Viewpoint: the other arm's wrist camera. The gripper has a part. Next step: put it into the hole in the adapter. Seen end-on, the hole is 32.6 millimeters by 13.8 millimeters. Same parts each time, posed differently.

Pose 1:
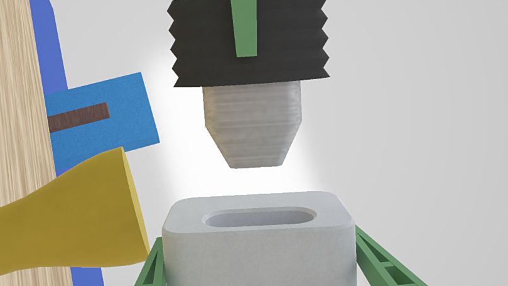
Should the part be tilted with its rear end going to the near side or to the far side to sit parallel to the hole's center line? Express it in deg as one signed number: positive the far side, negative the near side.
0
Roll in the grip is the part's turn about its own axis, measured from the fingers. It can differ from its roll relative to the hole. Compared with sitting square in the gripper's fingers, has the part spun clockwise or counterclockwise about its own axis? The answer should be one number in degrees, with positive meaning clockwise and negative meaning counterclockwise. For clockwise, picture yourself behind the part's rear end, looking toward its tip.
0
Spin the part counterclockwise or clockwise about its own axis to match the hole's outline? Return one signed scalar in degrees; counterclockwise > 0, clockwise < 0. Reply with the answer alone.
0
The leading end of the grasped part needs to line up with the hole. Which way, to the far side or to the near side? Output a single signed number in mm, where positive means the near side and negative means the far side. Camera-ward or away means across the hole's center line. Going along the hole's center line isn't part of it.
0
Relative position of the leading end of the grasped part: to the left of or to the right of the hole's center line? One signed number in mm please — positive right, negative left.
0
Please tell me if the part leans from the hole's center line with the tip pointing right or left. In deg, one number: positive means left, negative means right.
0
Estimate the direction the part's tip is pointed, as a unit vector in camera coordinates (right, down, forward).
[0.07, 0.99, 0.12]

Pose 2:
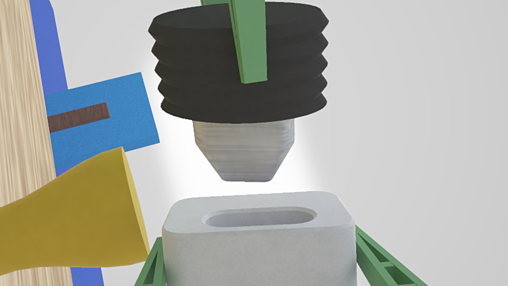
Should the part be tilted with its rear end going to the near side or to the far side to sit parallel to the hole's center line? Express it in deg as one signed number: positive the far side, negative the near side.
22
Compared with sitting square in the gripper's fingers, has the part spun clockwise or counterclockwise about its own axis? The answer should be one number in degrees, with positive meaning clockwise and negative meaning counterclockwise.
22
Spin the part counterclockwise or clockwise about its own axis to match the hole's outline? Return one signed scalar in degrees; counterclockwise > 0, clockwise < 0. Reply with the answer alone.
8
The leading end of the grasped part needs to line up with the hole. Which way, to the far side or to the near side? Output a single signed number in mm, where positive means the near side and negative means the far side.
0
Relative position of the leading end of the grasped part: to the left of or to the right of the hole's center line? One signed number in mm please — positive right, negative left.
-3
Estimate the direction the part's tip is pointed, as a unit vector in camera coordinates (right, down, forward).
[0.09, 0.87, 0.48]

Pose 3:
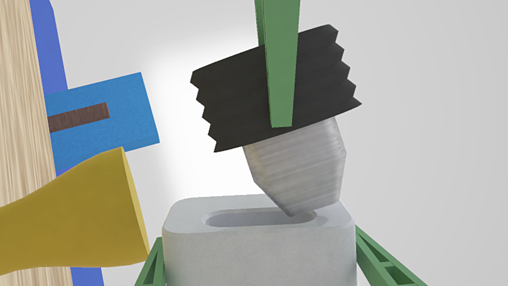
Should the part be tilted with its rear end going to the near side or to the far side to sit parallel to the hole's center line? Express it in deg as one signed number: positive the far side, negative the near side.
-3
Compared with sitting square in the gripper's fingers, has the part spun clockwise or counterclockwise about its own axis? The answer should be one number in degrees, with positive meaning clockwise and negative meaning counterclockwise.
-5
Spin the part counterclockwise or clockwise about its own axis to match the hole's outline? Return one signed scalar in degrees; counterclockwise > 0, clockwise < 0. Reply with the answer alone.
-1
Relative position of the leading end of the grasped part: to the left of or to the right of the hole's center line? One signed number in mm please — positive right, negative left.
16
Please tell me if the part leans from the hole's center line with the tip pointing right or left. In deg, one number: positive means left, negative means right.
-15
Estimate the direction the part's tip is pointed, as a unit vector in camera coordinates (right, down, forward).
[0.32, 0.95, 0.03]

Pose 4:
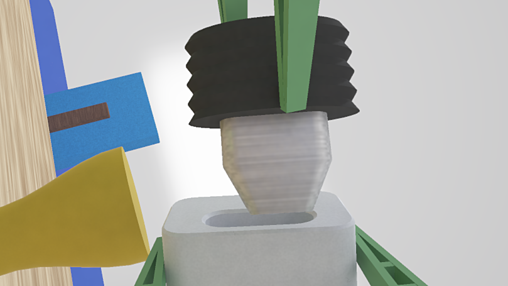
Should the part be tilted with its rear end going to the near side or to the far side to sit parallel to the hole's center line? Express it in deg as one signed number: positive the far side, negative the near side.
-20
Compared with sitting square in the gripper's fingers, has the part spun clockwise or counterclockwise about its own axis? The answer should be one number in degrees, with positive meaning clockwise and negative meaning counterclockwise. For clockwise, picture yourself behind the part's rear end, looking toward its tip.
25
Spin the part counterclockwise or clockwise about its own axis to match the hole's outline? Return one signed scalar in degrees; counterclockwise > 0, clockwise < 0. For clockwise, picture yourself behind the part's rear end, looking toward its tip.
0
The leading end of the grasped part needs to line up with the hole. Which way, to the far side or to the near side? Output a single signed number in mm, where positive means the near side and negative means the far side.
-20
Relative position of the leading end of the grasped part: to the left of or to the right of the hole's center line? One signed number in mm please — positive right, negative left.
6
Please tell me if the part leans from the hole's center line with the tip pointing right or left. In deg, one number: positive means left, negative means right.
-2
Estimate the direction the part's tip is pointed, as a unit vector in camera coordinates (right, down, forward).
[0.06, 0.97, -0.23]

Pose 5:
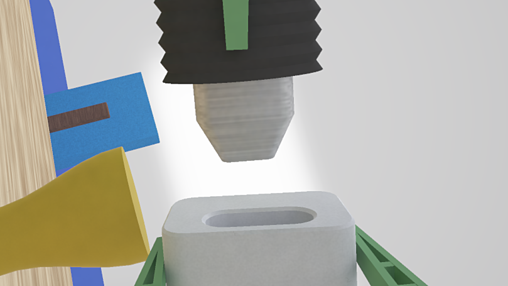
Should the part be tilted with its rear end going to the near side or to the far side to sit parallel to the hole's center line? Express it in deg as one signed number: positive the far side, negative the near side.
6
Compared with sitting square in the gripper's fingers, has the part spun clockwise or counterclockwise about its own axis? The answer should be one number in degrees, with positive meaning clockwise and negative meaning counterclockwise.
-3
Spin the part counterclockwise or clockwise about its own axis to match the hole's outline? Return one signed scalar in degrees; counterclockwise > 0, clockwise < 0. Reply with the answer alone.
-3
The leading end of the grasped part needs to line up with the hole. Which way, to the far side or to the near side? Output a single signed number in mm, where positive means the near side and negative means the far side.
0
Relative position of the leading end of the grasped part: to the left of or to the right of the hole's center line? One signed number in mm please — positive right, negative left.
-2
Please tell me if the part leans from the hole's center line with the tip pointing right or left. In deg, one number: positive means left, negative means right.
0
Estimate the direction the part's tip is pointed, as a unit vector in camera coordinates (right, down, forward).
[0.08, 0.97, 0.23]

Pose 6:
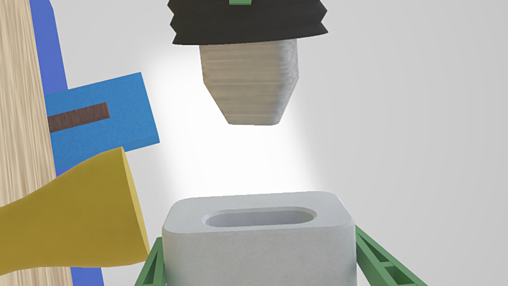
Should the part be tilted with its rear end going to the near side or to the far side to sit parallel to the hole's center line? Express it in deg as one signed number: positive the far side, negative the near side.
9
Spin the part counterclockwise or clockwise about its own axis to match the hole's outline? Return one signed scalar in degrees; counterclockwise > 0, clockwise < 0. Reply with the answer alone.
22
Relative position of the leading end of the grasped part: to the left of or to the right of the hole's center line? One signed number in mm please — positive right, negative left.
0
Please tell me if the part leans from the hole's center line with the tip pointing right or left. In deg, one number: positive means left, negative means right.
-2
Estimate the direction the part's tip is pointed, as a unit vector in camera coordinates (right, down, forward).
[0.11, 0.96, 0.27]
